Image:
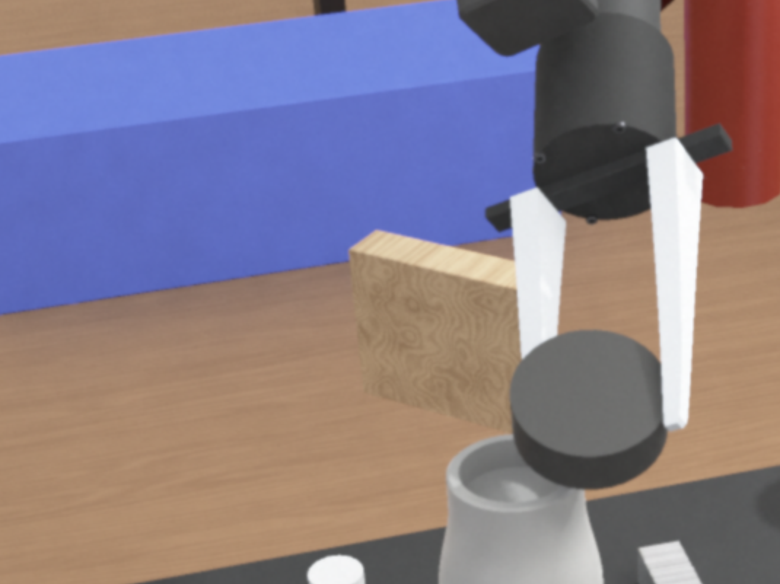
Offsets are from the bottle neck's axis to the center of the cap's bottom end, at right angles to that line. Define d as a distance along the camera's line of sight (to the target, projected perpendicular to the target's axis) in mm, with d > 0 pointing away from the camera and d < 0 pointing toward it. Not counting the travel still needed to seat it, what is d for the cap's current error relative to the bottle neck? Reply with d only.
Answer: -4.4

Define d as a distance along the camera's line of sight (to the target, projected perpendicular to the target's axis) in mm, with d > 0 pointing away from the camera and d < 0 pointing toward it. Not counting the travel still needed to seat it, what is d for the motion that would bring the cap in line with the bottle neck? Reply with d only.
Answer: 4.4

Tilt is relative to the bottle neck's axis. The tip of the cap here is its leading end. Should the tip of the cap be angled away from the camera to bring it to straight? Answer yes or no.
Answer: no

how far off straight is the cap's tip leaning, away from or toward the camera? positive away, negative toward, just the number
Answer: +21.2°

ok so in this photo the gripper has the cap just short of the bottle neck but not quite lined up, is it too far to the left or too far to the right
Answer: too far to the right

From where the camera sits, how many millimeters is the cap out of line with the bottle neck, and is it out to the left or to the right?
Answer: 27.7 mm, to the right

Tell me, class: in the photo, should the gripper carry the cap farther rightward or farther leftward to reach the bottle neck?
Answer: It should carry it farther leftward.
